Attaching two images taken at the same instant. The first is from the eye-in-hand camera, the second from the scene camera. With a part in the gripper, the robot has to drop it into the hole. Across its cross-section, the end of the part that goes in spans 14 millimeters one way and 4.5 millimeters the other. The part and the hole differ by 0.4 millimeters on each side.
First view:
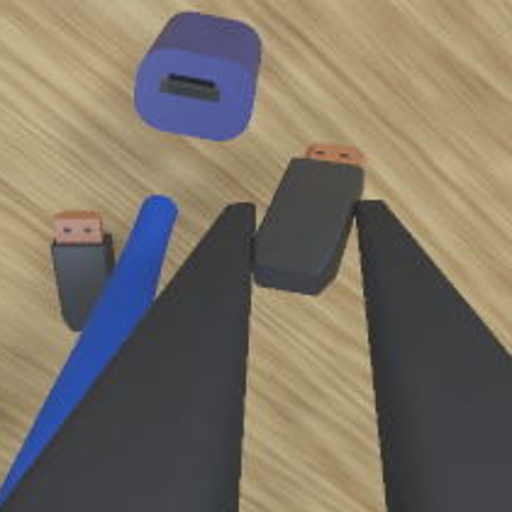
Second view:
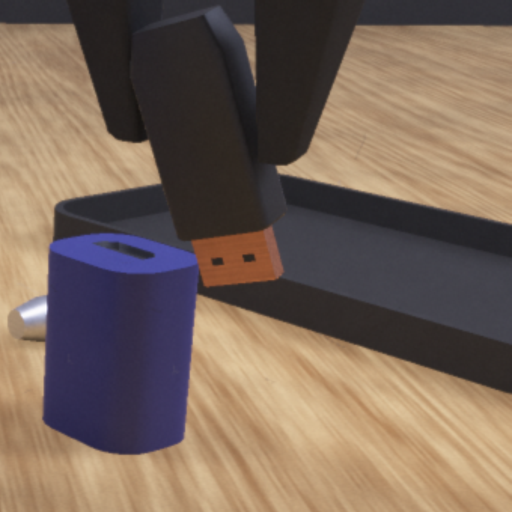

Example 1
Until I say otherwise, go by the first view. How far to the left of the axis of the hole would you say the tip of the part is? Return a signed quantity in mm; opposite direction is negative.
-37.0

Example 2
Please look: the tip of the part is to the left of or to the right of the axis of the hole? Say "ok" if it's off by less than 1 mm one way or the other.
Right

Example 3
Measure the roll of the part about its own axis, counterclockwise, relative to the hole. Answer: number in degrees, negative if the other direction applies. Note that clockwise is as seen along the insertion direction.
13

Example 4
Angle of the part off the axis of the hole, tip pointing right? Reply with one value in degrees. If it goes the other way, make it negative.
14

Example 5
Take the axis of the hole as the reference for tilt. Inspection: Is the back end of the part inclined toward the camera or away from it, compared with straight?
The back end is inclined 15° away from the camera.

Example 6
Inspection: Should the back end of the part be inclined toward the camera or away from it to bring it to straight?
The back end should be inclined 15° toward the camera.

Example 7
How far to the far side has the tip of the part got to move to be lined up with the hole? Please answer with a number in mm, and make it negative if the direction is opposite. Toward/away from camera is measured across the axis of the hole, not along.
-10.7

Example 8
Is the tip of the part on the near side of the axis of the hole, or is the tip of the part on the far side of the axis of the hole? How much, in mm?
Far side, 10.7 mm
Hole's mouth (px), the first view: (189, 87)
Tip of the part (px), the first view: (336, 151)
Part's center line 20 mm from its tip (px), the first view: (315, 204)
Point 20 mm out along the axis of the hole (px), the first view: (177, 119)
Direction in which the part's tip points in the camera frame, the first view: [0.25, -0.58, 0.78]
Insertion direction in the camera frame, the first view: [-0.03, -0.41, 0.91]
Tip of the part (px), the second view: (246, 278)
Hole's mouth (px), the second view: (126, 249)
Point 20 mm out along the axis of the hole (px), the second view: (132, 142)
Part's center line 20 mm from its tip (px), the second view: (214, 163)
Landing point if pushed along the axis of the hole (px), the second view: (244, 303)
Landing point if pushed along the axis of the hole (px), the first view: (335, 143)
